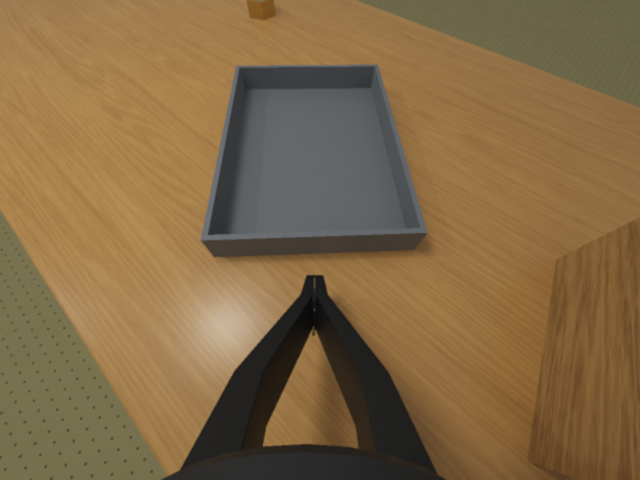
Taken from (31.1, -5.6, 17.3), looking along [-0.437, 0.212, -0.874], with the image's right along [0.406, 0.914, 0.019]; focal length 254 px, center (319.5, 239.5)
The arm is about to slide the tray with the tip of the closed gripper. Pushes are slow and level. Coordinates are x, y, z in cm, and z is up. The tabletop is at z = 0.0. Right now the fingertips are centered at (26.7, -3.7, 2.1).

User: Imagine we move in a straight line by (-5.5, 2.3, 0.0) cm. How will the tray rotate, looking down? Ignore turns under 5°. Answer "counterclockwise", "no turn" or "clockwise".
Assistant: no turn
